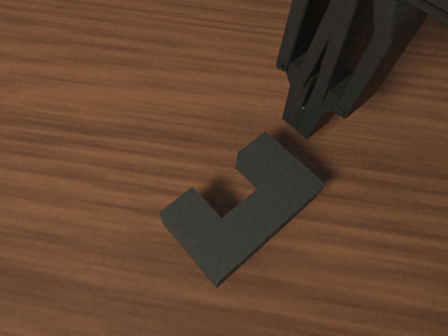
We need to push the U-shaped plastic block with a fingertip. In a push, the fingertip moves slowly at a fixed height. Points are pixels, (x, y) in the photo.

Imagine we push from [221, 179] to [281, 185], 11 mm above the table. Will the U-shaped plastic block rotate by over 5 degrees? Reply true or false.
true
